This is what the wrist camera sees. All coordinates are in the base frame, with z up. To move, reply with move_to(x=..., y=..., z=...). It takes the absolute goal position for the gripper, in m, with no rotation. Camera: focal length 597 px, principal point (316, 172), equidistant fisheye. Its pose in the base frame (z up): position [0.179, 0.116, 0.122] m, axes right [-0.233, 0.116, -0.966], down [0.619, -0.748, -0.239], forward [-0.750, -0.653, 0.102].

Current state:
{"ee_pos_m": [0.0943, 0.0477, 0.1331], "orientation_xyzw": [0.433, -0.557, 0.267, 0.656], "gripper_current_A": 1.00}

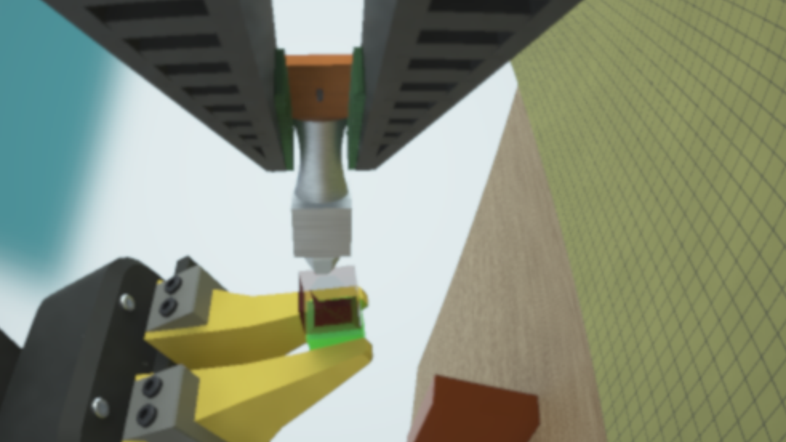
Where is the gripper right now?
[0.0943, 0.0477, 0.1331]
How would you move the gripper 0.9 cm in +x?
move_to(x=0.1033, y=0.0477, z=0.1331)
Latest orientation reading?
[0.433, -0.557, 0.267, 0.656]
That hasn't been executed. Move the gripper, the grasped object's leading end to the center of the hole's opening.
move_to(x=0.0943, y=0.0417, z=0.1313)
